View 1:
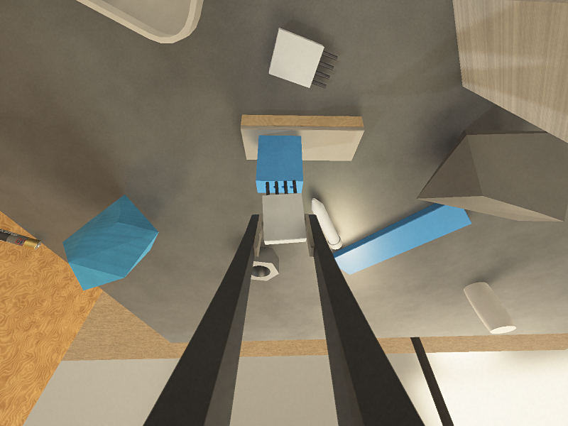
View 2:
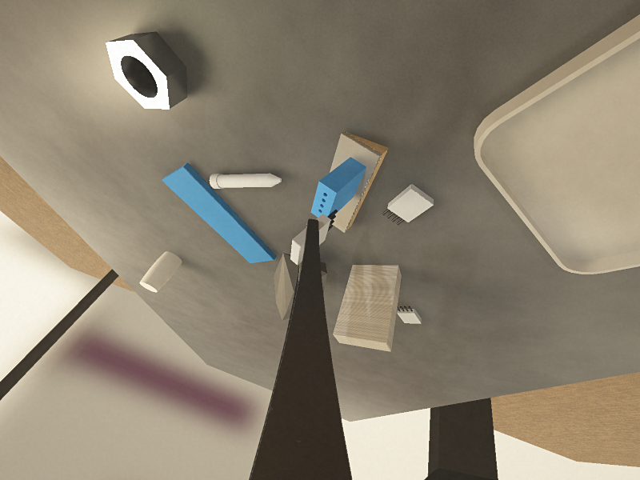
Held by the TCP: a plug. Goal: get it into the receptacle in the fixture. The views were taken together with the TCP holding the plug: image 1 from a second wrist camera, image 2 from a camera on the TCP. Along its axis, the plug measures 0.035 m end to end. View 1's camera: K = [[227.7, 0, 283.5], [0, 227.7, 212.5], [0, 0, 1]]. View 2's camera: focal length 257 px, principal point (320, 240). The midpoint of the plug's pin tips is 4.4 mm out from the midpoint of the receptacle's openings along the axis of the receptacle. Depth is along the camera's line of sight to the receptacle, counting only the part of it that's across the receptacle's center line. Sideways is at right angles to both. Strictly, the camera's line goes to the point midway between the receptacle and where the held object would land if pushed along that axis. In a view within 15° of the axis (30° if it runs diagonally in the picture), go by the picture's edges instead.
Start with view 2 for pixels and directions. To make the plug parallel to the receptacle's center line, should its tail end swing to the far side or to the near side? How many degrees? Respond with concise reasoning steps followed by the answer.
Tip at (333, 218)
30 mm back along its center line: (301, 247)
If it were straight, that would be at (304, 247)
The difference has a component of 2.4 px to the far side
At about 0.91 px/mm, that's 2.4 / 0.91 = 2.6 mm
Its tail end leans asin(2.6 / 30) = 5° that way, so its tip points to the near side
Answer: 5° to the near side
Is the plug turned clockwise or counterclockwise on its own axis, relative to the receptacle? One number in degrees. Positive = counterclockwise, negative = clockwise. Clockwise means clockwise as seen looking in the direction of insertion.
1
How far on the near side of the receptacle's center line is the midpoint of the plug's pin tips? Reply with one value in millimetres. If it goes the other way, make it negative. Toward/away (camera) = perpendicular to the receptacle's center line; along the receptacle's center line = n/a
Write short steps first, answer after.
View 2: tip at (333, 218), receptacle at (322, 203)
View 1: tip at (280, 181), receptacle at (279, 187)
Let g be the gap along the axis, d the offset away from view 2's camera, and s the offset downward in view 2
s ≈ 11.8 mm
In view 2 it looks 0.7 mm out along the axis: 0.76 g + 0.65 d - 0.03 s = 0.7
In view 1 it looks 0.6 mm across the axis (right is positive): 0.94 d + 0.33 s = 0.6
Solving: g = 4.4 mm, d = -3.5 mm
Answer: 3.5
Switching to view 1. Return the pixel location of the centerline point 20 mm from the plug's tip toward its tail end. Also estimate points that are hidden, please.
(283, 213)
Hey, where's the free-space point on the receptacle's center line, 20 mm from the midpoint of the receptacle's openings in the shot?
(279, 215)
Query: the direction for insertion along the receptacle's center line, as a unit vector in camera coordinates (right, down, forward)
[0.00, -0.89, 0.45]
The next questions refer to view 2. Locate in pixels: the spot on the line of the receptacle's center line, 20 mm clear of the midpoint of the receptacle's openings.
(303, 220)
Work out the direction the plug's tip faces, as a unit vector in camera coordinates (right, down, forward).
[0.64, -0.59, 0.50]
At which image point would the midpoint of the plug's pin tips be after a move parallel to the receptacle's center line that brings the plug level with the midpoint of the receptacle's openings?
(337, 214)
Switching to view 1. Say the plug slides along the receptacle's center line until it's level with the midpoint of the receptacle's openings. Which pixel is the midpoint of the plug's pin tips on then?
(280, 175)
